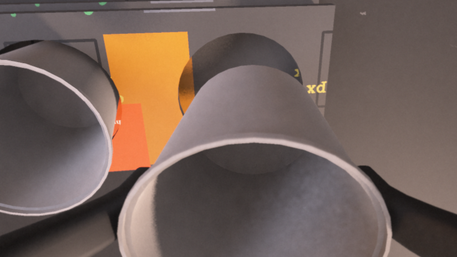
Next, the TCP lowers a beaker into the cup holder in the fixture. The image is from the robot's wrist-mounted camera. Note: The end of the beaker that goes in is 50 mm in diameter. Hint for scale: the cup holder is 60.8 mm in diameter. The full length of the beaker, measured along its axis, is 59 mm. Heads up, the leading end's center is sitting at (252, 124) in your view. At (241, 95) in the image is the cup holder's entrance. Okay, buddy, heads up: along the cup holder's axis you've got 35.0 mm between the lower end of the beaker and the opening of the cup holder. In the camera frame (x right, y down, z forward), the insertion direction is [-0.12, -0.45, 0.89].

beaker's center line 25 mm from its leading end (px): (253, 164)
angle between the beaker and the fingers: 20°
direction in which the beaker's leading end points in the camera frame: [0.01, -0.50, 0.87]
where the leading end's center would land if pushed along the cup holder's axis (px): (242, 90)
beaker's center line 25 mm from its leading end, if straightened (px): (263, 160)
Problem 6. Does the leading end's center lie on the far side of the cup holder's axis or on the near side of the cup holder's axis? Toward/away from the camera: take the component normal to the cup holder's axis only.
near side
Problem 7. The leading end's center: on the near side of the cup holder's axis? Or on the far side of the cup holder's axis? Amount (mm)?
2 mm to the near side
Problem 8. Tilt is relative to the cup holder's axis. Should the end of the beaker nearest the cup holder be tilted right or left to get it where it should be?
left
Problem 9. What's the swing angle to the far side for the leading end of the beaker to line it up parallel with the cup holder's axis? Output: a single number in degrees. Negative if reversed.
1
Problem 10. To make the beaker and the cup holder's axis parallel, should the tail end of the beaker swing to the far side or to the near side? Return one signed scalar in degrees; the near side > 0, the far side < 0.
1
